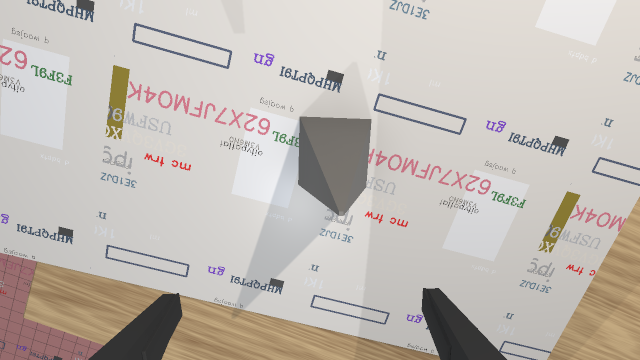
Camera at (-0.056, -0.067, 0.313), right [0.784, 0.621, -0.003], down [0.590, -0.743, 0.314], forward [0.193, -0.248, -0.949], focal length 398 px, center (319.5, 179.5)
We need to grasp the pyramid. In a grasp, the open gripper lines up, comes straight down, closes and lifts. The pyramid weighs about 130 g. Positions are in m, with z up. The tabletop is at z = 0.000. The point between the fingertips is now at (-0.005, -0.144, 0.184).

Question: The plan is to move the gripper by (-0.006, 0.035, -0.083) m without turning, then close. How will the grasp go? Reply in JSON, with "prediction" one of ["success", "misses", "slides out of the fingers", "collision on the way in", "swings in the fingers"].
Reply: {"prediction": "misses"}
